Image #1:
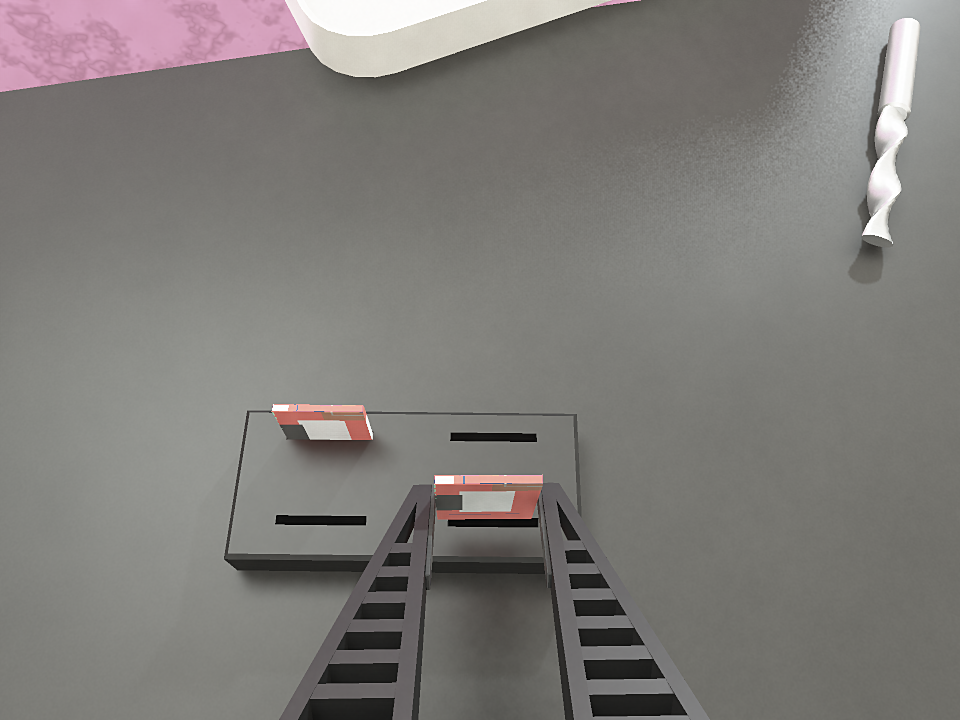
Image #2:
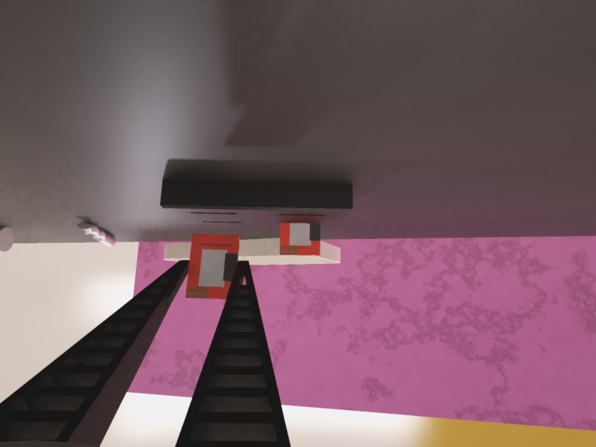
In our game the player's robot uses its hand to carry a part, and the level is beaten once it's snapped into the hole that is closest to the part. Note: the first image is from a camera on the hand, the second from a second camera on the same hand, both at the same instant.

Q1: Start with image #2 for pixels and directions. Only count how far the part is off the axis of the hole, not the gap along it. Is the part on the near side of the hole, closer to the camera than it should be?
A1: Yes
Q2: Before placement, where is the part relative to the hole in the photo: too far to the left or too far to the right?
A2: It's too far to the right.
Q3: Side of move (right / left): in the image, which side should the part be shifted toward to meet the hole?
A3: Left
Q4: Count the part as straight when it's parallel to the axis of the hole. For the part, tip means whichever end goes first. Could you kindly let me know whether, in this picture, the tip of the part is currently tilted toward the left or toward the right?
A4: The tip is tilted toward the right.
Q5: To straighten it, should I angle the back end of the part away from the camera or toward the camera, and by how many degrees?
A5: Away from the camera, 1.8 degrees
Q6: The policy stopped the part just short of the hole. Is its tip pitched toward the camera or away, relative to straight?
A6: Its tip is pitched away from the camera.
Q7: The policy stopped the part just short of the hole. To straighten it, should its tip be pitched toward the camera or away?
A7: Its tip should be pitched toward the camera.
